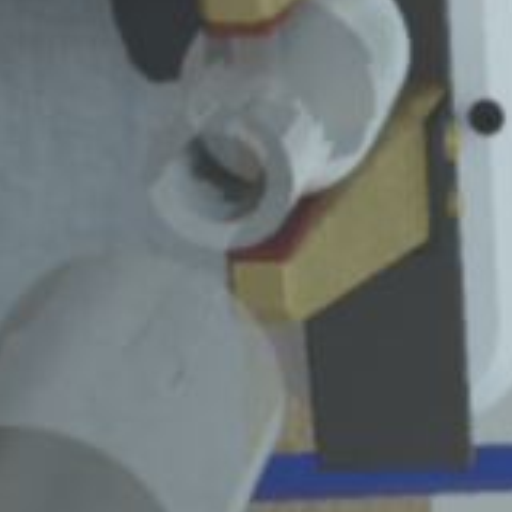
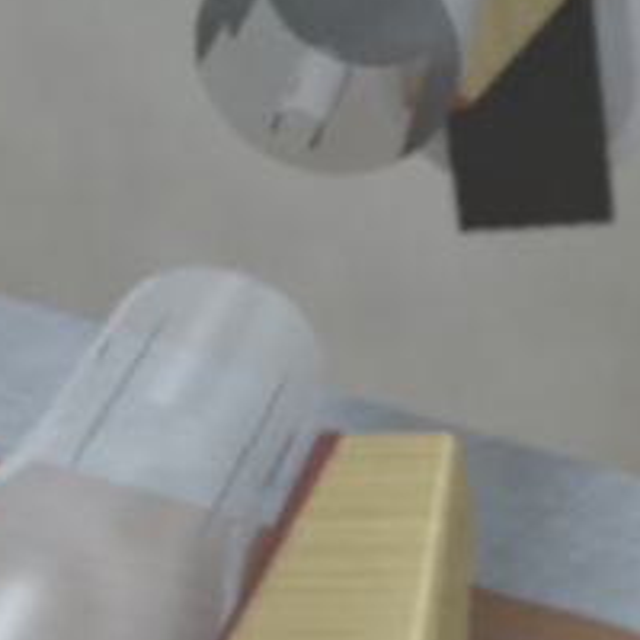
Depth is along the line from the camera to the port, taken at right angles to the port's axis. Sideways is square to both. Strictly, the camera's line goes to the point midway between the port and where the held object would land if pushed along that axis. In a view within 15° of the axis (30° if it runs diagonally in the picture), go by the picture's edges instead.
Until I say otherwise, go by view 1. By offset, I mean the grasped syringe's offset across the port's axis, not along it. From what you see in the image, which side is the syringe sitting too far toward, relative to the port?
The right
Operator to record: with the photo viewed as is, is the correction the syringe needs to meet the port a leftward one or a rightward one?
Leftward
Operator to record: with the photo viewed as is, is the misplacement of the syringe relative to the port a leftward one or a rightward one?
Rightward
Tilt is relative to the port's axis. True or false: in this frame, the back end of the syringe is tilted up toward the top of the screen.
False
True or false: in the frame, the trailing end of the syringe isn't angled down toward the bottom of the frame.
False
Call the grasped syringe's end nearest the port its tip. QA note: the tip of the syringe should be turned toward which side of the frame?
Left
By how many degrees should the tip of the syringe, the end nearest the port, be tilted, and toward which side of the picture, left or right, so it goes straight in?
4° to the left
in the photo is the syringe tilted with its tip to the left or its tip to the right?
right
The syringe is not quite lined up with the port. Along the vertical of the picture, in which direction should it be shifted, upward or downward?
Upward
